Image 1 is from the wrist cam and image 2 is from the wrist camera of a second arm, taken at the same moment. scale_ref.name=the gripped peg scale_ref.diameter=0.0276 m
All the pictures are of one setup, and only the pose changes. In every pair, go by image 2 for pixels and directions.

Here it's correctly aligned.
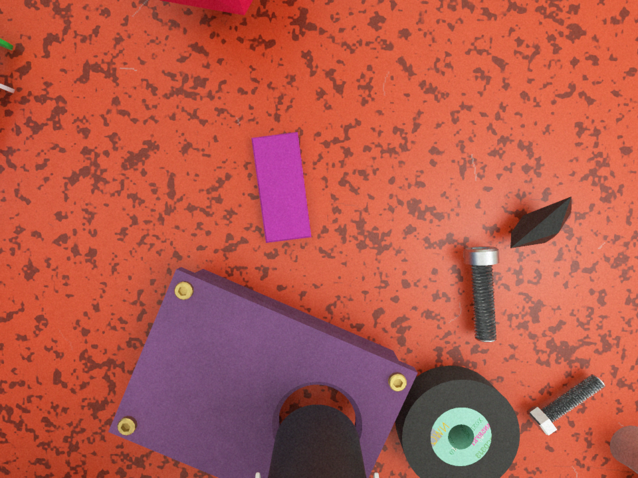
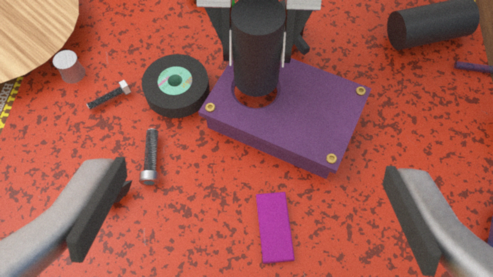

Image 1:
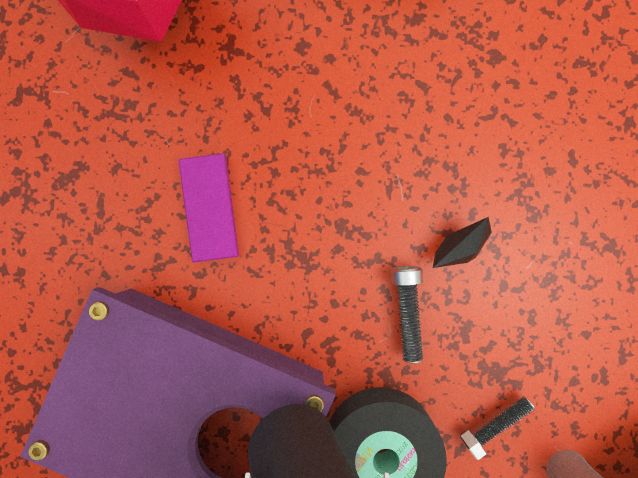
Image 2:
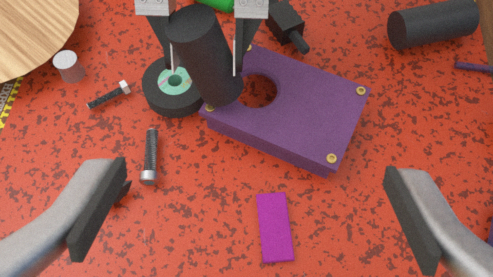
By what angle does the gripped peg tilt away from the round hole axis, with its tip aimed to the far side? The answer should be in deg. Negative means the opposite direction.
-6
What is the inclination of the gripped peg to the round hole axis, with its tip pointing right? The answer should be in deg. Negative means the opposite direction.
15
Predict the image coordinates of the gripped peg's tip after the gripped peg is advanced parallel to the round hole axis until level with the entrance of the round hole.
(223, 96)

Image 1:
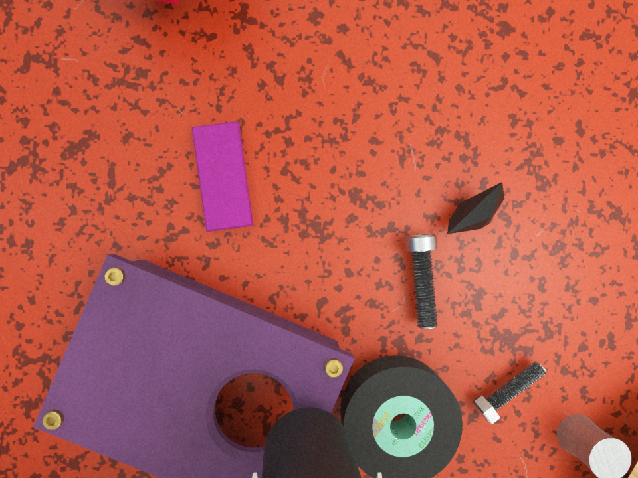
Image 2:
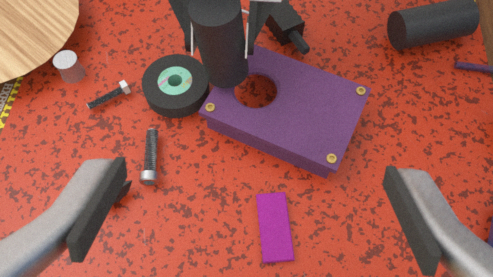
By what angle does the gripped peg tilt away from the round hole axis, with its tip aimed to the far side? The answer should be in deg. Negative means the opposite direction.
0
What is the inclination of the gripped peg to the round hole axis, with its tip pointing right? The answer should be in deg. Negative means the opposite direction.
4
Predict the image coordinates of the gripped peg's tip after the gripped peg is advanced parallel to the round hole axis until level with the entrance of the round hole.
(227, 77)

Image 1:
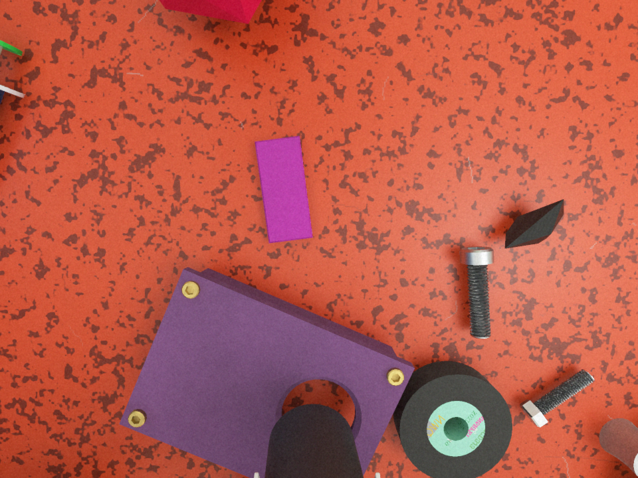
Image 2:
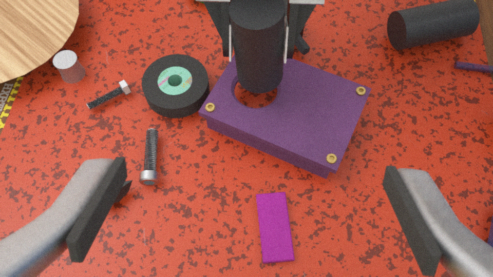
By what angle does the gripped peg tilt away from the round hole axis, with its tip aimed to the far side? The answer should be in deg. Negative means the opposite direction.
0
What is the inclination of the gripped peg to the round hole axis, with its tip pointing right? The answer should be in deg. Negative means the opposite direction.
3
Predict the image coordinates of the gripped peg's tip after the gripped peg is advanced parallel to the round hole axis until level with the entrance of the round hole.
(259, 89)
